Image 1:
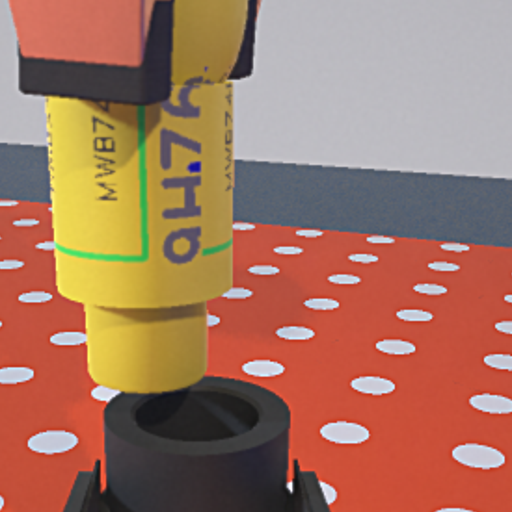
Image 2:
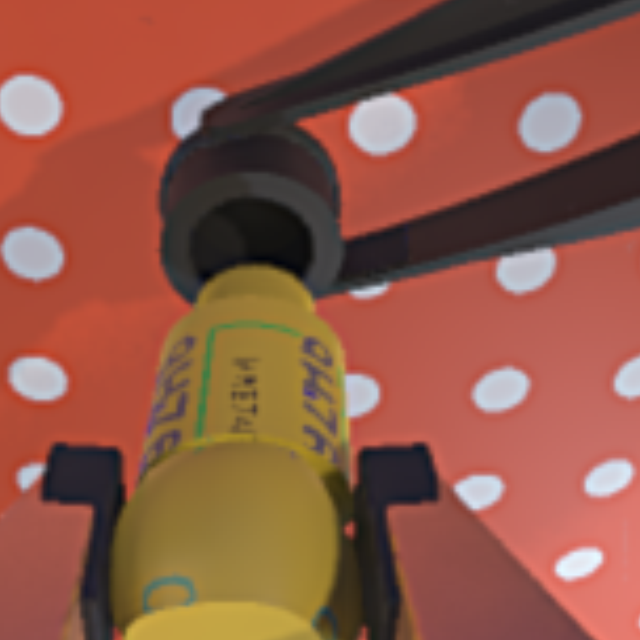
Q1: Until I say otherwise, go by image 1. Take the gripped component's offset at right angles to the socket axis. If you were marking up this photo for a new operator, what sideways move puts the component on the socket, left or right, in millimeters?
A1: Right, 8 mm
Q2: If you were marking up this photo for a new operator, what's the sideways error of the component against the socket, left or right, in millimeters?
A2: Left, 8 mm
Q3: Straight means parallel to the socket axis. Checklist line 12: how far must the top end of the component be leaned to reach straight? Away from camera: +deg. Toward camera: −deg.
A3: -3°
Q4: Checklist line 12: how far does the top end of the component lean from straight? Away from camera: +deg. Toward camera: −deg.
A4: 3°
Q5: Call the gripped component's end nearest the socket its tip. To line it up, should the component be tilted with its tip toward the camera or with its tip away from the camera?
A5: Tilt it 3° with its tip away from the camera.
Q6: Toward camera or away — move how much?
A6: 2 mm toward the camera.
